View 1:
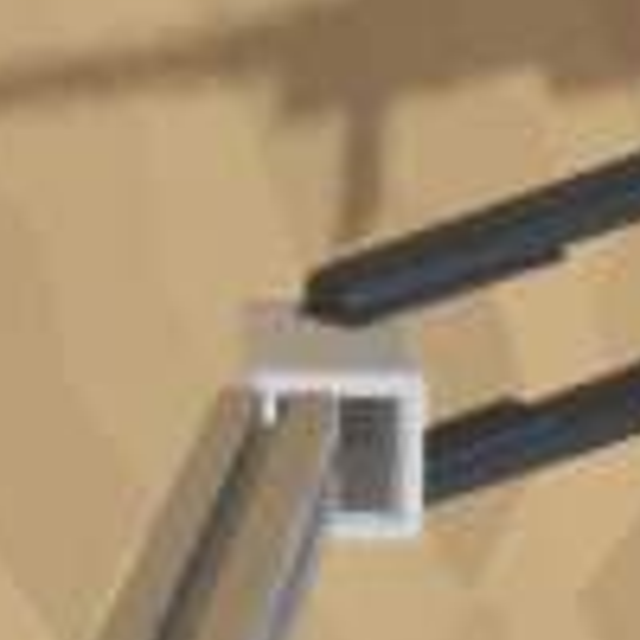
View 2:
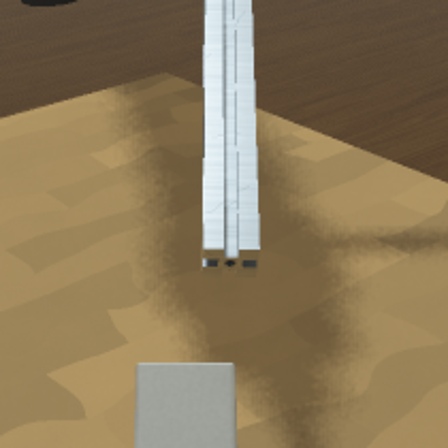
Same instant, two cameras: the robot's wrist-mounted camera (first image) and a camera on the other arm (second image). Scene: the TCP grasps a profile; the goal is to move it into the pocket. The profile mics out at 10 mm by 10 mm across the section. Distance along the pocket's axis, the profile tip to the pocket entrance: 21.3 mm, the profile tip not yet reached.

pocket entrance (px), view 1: [335, 457]
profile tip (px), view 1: [280, 447]
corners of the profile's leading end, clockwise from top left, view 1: [221, 385], [340, 392], [338, 508], [220, 501]
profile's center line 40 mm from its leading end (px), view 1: [210, 616]
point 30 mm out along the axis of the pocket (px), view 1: [366, 579]
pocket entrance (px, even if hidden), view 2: [185, 373]
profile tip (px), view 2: [230, 263]
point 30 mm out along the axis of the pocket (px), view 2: [185, 204]
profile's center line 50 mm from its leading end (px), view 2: [227, 55]
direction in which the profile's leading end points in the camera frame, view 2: [-0.02, 0.77, -0.64]
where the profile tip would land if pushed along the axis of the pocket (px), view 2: [232, 382]
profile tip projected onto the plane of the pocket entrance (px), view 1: [264, 370]
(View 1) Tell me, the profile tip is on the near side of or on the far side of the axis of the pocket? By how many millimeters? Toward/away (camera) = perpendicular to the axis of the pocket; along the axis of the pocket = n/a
near side, 9.5 mm
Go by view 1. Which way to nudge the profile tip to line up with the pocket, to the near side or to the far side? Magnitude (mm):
far side, 9.5 mm
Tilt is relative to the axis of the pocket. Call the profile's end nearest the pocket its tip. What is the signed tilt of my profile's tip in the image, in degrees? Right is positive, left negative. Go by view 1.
10°
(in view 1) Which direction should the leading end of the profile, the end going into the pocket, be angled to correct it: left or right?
left
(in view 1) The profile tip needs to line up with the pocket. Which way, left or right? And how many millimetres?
right, 4.5 mm
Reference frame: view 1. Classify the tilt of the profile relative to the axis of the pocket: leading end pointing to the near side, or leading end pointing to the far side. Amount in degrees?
far side, 4 deg
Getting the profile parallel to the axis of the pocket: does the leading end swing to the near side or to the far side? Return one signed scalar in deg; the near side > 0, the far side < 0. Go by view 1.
+4
